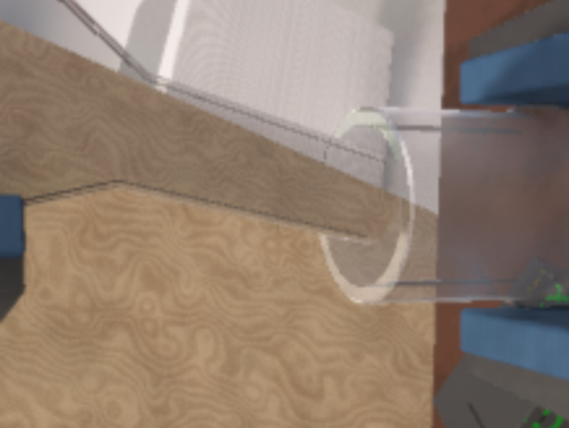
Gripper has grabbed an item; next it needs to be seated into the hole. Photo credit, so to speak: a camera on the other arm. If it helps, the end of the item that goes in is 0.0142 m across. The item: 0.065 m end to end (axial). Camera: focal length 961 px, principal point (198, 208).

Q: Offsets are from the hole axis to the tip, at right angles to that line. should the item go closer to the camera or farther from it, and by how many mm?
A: farther from the camera, 8 mm

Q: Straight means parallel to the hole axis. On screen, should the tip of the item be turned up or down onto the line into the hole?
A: up

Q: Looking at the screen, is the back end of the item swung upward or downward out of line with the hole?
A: upward

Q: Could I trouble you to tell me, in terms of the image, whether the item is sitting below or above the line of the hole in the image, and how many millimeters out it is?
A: Above, 1 mm

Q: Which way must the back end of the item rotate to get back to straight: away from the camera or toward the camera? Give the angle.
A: Toward the camera, 5.1°

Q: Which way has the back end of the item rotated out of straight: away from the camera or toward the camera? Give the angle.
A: Away from the camera, 5.1°

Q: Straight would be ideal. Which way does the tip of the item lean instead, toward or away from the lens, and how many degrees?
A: Toward the lens, 5.1°
